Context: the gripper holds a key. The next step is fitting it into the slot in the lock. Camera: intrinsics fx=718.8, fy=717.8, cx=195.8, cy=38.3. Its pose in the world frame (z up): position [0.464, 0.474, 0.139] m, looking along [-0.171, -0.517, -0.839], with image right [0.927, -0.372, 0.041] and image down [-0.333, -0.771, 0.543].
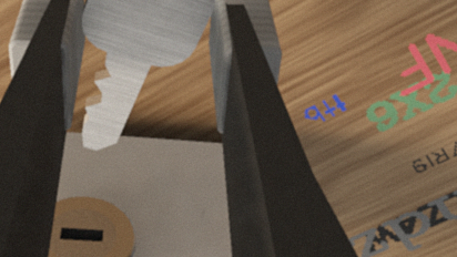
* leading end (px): (90, 143)
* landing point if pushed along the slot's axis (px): (84, 233)
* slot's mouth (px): (81, 234)
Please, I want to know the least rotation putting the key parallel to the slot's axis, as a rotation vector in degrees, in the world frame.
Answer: [0, 0, 14]
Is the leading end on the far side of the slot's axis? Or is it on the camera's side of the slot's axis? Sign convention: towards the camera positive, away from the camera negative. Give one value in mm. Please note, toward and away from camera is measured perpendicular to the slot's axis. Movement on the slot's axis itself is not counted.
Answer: 0
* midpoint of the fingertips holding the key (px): (148, 6)
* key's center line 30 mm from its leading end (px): (143, 17)
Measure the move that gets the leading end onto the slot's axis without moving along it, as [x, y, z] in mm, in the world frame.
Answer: [-0.5, 0.3, 0.5]
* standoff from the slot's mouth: 25 mm
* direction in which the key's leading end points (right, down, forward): [-0.37, 0.79, 0.49]
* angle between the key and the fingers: 90°
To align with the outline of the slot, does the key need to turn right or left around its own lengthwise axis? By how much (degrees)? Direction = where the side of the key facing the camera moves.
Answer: 0°
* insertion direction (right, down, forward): [-0.13, 0.84, 0.53]
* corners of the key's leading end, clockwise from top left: (84, 137), (97, 140), (96, 150), (83, 147)
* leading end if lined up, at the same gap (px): (87, 145)
